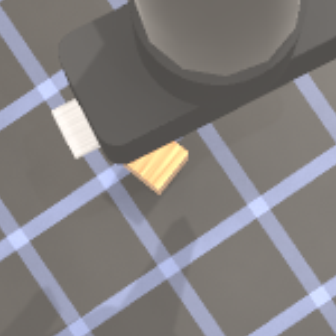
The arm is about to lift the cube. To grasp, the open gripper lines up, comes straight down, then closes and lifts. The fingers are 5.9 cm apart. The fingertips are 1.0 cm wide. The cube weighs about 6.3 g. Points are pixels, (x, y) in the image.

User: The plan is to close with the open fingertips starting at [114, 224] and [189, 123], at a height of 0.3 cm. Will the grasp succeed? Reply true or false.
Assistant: true
